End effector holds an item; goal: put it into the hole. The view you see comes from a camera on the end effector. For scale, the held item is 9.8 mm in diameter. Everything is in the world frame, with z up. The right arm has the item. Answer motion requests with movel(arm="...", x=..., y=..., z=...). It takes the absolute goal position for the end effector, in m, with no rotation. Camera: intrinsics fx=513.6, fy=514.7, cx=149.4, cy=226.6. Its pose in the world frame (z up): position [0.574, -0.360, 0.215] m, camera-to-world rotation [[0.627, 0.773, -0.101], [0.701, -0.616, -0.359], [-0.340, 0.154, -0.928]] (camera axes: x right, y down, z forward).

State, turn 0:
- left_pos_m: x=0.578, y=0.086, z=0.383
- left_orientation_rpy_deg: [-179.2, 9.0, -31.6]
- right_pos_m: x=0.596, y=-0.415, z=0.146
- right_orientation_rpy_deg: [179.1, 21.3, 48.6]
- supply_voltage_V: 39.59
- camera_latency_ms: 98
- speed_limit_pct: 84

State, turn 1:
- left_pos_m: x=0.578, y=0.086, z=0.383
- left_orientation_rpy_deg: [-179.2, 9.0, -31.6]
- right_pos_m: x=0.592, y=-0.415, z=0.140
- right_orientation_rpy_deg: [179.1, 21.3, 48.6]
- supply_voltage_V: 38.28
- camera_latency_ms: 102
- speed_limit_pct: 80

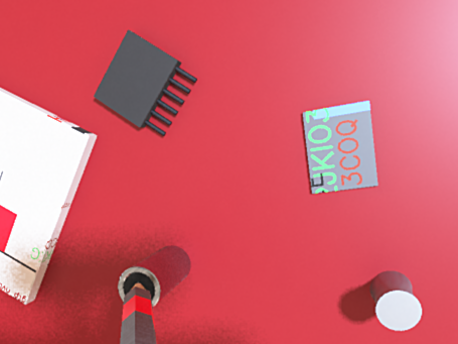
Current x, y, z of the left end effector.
x=0.578, y=0.086, z=0.383
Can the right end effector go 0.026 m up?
movel(arm="right", x=0.592, y=-0.415, z=0.166)
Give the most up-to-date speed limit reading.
80%
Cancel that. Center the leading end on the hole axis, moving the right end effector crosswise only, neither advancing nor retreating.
movel(arm="right", x=0.594, y=-0.417, z=0.140)
